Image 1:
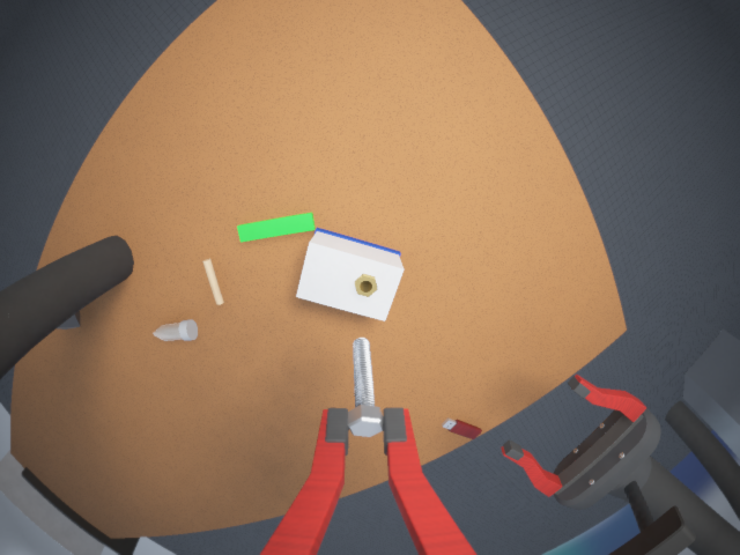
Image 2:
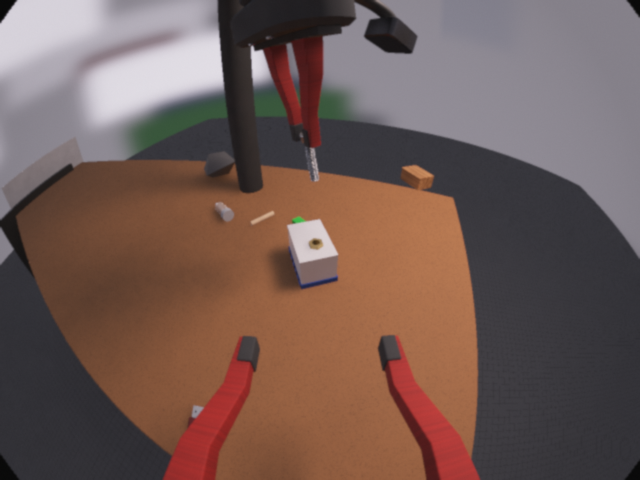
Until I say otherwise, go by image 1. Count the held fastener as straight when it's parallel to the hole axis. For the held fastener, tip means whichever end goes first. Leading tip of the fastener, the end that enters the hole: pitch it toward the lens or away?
Away
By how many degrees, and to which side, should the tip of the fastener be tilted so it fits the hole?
2° to the right
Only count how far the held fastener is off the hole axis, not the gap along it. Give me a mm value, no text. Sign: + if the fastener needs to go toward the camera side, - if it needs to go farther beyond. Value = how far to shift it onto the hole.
-1.4
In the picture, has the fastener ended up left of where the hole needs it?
Yes
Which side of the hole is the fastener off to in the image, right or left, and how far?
Left, 2.7 mm
